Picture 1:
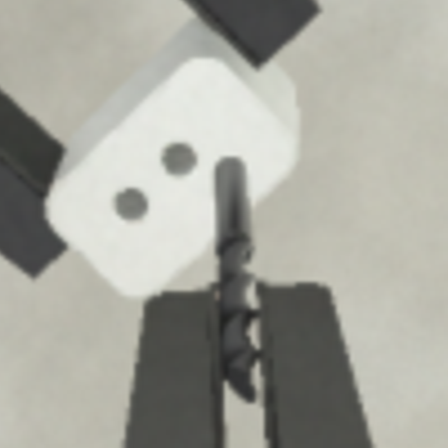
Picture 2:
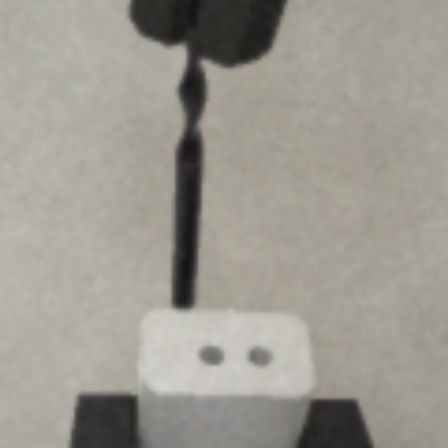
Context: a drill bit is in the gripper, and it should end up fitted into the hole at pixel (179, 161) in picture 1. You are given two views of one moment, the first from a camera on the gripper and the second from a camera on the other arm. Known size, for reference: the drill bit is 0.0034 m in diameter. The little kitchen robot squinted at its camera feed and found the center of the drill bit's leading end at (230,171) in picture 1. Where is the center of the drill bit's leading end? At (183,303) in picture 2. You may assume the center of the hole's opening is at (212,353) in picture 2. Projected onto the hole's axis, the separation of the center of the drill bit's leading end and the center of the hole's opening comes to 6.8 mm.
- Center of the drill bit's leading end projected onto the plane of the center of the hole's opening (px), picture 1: (232,152)
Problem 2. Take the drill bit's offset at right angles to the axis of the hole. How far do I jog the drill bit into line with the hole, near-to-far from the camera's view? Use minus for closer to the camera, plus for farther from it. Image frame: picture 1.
+1.6 mm
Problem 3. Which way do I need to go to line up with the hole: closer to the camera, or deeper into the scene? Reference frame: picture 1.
Deeper into the scene.
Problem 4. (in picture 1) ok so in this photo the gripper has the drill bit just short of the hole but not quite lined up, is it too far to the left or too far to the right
too far to the right
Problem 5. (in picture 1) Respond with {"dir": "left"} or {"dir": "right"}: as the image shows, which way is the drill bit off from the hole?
{"dir": "right"}
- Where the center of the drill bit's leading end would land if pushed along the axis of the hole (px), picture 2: (179,336)
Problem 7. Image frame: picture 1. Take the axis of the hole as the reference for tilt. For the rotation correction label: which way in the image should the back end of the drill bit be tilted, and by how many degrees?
Left, 2°
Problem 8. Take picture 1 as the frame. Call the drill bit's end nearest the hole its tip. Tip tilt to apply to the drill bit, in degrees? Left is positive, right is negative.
-2°
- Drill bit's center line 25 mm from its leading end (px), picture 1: (235,253)
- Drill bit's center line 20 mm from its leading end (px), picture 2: (188,186)
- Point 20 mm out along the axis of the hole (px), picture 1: (168,222)
